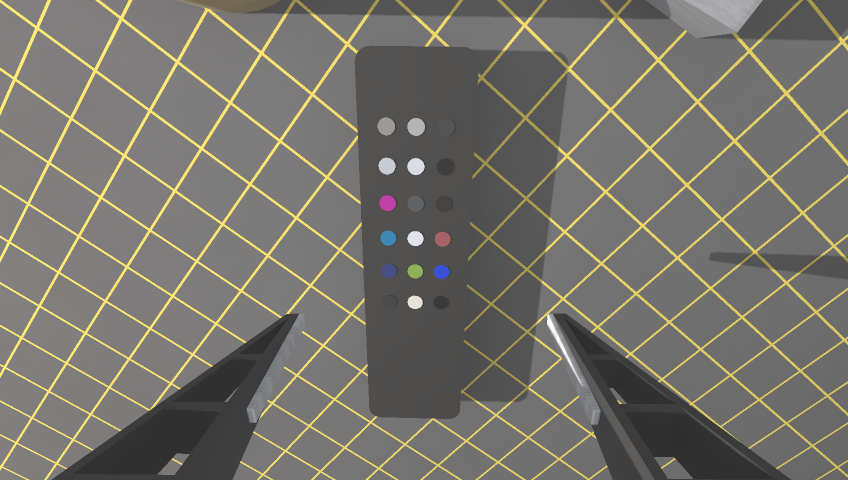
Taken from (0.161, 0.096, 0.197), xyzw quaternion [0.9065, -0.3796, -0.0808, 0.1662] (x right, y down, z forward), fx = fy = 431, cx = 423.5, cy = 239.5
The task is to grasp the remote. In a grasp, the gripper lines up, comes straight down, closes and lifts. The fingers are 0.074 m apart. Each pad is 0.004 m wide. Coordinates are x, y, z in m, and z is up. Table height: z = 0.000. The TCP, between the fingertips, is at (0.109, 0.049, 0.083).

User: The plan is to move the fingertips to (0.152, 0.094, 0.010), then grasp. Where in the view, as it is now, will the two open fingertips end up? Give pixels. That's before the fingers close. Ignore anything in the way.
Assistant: (331, 93) and (512, 91)

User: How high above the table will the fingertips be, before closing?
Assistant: 0.010 m

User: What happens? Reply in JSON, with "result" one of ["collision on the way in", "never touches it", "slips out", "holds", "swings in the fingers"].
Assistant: {"result": "holds"}

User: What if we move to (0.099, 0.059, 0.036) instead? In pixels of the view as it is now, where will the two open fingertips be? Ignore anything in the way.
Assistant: (302, 258) and (483, 257)

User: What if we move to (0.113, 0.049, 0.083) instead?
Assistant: (312, 311) and (556, 311)
